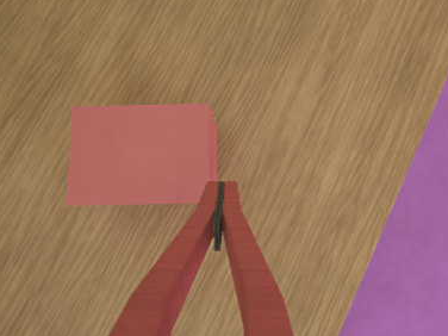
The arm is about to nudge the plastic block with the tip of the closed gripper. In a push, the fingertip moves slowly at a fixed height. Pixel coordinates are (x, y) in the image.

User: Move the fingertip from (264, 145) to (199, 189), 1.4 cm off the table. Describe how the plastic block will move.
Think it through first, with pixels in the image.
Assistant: In the image, it goes mostly left.
The center of mass is at (152, 159). Projected to the push's height, it's at (158, 162).
The push's line passes below the center of mass.
Pushing left, below the center of mass, turns it clockwise.
Answer: It slides, and turns clockwise by about 30° (seen from above).
